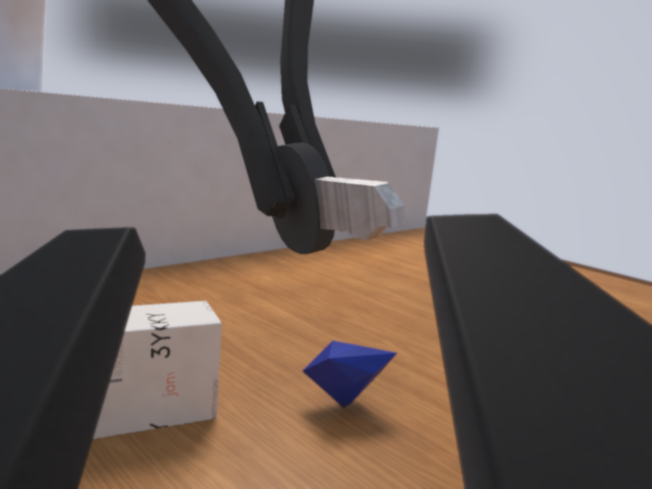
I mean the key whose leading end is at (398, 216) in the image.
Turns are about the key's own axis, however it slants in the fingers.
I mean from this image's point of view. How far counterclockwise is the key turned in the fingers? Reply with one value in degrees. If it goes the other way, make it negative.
10.8
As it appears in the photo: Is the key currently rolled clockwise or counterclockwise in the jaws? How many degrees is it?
counterclockwise, 10.8 degrees
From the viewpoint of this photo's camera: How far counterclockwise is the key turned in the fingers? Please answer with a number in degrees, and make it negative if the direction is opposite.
10.8
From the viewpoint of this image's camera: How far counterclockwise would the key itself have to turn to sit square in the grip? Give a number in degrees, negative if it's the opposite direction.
-10.8
